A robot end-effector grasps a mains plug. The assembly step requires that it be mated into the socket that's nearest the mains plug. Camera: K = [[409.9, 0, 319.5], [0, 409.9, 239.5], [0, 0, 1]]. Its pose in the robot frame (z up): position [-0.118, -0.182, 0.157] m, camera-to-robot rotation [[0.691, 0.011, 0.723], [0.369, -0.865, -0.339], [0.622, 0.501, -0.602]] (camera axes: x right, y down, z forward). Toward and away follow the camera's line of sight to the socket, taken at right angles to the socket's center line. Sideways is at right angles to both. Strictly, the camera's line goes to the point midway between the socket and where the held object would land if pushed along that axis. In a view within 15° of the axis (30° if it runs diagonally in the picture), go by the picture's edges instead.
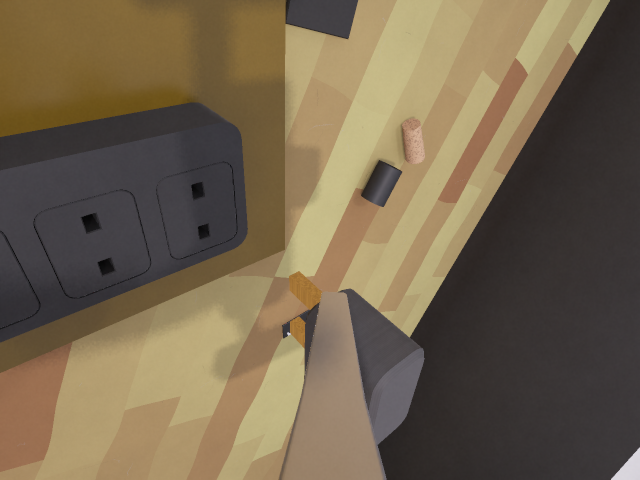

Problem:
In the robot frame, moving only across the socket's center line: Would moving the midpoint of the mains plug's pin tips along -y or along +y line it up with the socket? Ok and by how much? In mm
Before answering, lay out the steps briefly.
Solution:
Move right ≈ -1.0 mm, along [0.59, 0.81, 0.00]
Move to the far side ≈ 1.5 mm, along [0.81, -0.59, 0.00]
y: -1.0 × 0.81 + 1.5 × -0.59 = -1.7 mm
So: -y, 1.7 mm

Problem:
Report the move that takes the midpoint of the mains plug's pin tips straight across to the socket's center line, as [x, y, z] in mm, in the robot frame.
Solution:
[0.6, -1.7, 0.0]

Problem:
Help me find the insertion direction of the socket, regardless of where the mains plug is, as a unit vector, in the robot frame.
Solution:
[0.00, 0.00, -1.00]

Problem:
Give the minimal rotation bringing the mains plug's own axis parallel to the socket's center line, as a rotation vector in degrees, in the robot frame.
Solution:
[0, 0, 0]

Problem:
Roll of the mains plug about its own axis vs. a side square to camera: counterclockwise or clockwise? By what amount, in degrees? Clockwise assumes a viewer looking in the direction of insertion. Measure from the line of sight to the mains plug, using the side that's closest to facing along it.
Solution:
clockwise, 28°

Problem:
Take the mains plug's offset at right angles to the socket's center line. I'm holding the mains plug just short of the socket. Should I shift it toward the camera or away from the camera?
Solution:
I should shift it away from the camera.

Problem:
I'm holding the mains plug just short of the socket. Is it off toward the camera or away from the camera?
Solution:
It's off toward the camera.

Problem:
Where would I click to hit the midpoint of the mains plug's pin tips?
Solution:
[293, 302]

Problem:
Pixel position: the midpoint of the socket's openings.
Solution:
[201, 212]

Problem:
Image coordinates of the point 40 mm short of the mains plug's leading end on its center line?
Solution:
[375, 385]

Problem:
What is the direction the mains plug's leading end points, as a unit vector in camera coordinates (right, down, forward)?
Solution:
[-0.63, -0.50, 0.60]

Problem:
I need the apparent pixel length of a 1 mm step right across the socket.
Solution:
2.2

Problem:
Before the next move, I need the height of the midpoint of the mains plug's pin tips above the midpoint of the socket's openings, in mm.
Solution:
71.2 mm

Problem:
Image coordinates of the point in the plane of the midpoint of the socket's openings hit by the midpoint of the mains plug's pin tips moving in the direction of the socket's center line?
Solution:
[201, 208]

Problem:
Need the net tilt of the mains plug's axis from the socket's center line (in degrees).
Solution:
0°
